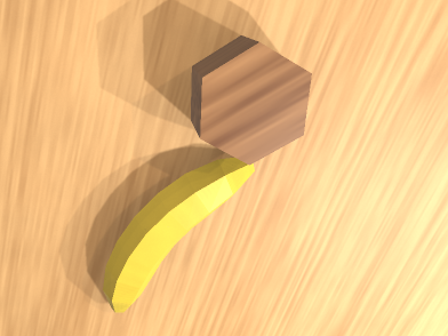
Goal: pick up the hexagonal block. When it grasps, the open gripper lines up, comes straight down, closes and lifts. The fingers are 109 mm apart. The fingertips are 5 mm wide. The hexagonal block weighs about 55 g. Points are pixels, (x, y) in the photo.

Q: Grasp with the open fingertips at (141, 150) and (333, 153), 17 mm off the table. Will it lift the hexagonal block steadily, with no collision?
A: No
